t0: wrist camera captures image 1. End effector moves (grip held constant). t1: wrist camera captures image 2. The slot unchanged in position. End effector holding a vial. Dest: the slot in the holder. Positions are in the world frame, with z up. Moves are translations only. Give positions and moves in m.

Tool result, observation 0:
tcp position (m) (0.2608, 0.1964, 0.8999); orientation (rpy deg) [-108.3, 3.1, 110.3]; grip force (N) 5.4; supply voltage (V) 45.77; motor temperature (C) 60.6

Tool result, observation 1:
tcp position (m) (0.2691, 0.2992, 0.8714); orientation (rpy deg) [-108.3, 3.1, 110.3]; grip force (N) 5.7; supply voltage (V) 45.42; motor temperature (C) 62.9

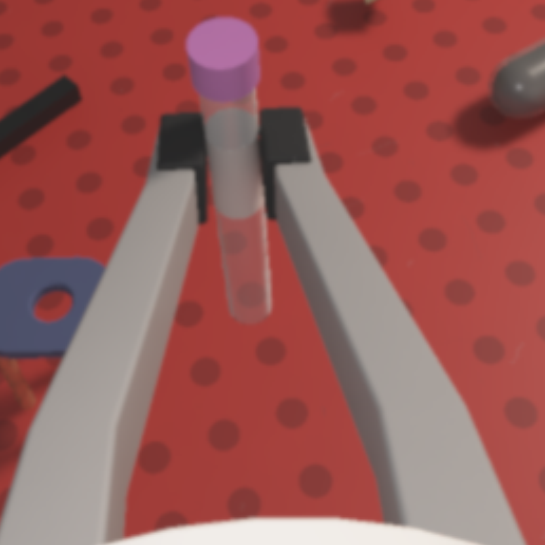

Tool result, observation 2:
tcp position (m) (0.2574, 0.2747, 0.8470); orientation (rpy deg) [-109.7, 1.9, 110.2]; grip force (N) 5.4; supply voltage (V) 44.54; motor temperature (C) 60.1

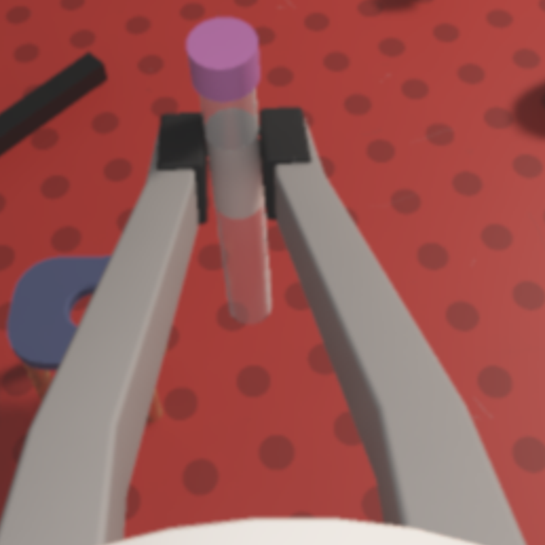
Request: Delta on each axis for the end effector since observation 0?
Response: (-0.0034, 0.0783, -0.0529)
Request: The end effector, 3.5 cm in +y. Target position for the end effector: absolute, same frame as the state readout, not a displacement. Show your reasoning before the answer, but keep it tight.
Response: Now at (0.2574, 0.2747, 0.8470)
Move by (0.0000, 0.0350, 0.0000)
x: 0.2574 + 0.0000 = 0.2574
y: 0.2747 + 0.0350 = 0.3097
z: 0.8470 + 0.0000 = 0.8470
Answer: (0.2574, 0.3097, 0.8470)
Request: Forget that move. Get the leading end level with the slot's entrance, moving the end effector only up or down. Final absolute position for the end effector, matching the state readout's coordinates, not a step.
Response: (0.2574, 0.2747, 0.8447)
